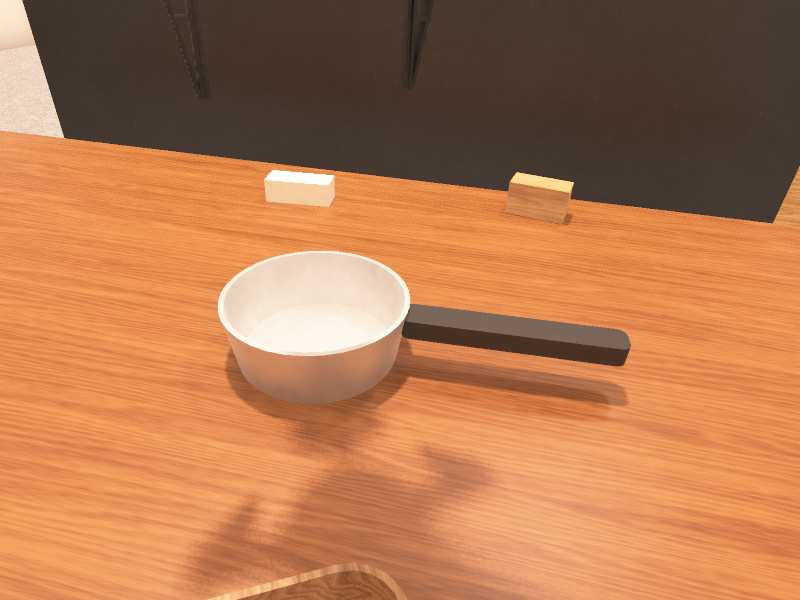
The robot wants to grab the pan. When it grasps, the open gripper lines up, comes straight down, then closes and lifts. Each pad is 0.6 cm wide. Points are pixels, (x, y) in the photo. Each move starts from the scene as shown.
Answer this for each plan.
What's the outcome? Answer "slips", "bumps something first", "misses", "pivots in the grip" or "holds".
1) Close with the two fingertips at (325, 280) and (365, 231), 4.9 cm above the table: misses
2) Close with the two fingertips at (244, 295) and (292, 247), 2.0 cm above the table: misses
